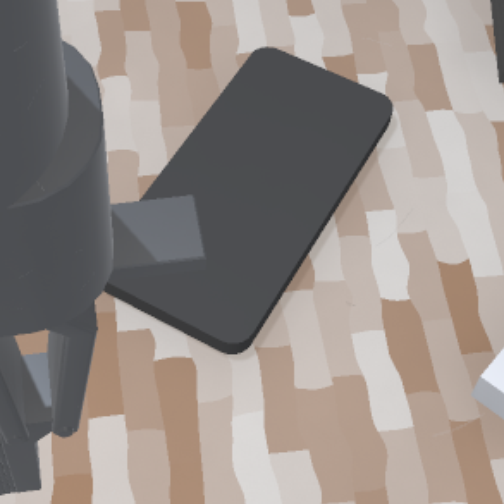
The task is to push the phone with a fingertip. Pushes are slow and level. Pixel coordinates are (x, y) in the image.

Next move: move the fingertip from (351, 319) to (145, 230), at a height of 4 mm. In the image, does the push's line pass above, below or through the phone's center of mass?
Below it

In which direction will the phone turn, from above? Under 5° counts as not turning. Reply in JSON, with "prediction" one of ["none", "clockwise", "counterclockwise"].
{"prediction": "clockwise"}
